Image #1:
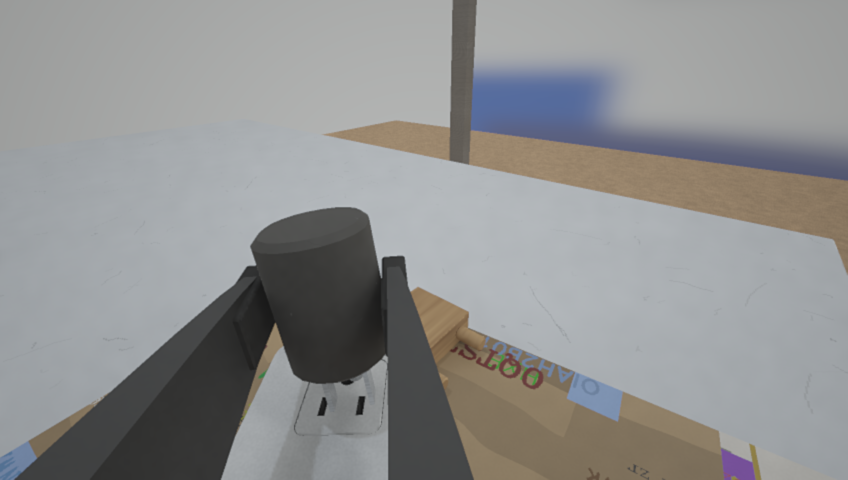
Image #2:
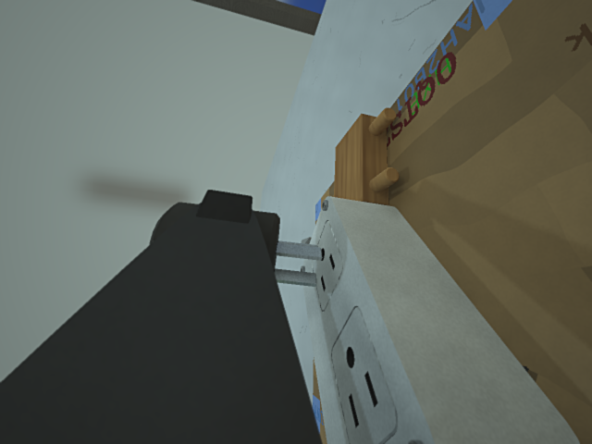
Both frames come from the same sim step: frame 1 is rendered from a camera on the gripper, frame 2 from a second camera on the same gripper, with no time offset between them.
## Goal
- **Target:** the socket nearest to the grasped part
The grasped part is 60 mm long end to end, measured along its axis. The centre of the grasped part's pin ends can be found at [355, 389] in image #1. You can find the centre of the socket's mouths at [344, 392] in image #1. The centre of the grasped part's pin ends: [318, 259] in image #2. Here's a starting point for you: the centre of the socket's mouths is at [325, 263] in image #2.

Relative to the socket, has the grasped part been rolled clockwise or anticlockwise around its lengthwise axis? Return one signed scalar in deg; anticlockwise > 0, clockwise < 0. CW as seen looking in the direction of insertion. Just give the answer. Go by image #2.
5
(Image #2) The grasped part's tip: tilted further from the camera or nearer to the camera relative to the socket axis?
Nearer
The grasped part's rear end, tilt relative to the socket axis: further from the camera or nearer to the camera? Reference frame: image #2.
Further
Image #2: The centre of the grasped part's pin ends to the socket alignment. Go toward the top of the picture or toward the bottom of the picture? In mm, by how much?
Down, 1.6 mm
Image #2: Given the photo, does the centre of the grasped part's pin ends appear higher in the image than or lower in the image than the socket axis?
Higher
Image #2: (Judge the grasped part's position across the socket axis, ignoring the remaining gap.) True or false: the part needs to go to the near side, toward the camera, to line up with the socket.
False
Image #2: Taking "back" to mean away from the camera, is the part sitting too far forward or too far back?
too far forward
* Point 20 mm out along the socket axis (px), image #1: [337, 351]
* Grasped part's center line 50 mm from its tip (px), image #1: [320, 255]
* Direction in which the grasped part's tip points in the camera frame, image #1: [0.13, 0.93, 0.34]
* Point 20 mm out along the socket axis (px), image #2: [279, 259]
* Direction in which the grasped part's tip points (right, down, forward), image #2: [0.99, 0.12, 0.02]
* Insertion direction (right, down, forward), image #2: [0.97, 0.14, 0.20]
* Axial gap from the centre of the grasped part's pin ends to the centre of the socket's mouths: 4.8 mm
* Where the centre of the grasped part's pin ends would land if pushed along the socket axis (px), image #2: [329, 260]
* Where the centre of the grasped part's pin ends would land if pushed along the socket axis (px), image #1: [356, 399]
